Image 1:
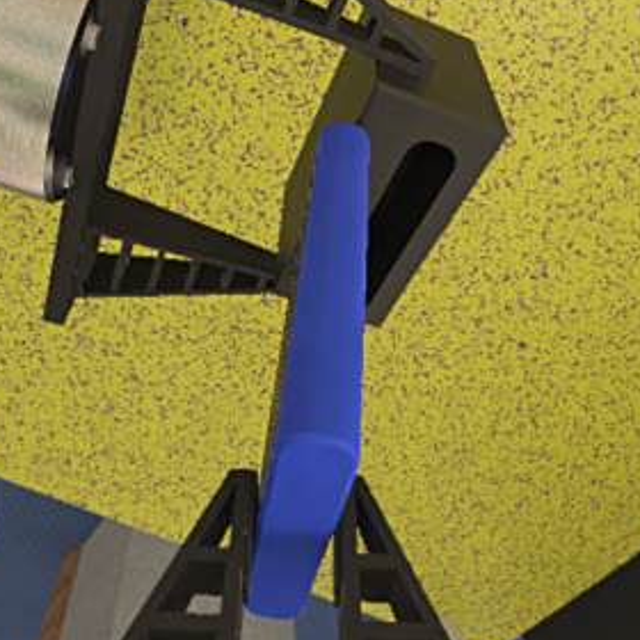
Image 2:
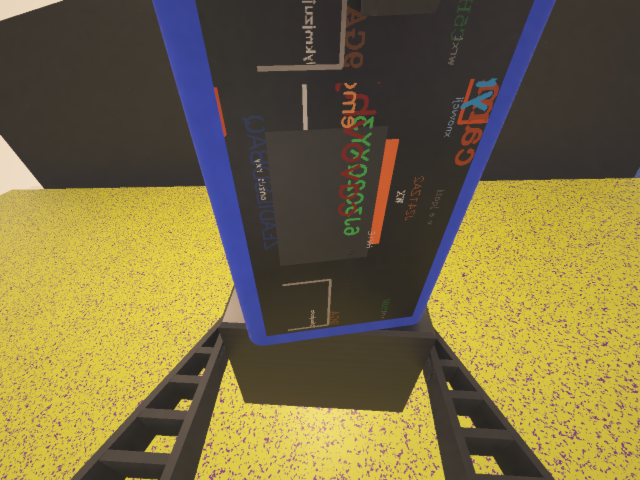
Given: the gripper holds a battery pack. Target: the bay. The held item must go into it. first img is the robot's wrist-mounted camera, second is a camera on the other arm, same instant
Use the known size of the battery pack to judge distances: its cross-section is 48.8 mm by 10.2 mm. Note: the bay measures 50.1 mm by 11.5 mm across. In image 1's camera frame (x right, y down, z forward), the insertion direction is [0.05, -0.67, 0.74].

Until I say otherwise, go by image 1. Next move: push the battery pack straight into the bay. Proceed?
Not yet. Swing the battery pack's rear end 2.6° right, pivoting on its tip. Twist it 12.0° clockwise, as seen from its rear end. Move the battery pack 14 mm right and 5 mm to the far side. Then guide it straight in.
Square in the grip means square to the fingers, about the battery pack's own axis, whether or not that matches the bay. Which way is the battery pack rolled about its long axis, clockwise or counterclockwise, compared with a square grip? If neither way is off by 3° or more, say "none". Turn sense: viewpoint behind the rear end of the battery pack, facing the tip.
Clockwise
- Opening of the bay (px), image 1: (386, 234)
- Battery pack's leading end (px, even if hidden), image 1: (326, 220)
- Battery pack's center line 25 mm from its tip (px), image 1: (318, 291)
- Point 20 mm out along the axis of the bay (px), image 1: (392, 291)
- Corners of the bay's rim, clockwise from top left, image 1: (415, 134), (465, 153), (363, 314), (322, 300)
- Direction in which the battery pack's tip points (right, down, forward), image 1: [0.09, -0.65, 0.75]
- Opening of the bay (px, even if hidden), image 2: (332, 283)
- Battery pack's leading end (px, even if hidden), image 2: (336, 319)
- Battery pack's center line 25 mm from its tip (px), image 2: (342, 257)
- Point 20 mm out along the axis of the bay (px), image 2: (335, 234)
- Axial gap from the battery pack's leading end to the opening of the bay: 1 mm
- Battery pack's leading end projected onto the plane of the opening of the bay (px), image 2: (336, 321)
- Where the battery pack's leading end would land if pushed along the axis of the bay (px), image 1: (326, 218)
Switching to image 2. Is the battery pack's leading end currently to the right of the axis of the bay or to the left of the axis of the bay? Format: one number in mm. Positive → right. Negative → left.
2
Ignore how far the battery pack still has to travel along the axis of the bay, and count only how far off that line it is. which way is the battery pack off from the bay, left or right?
right
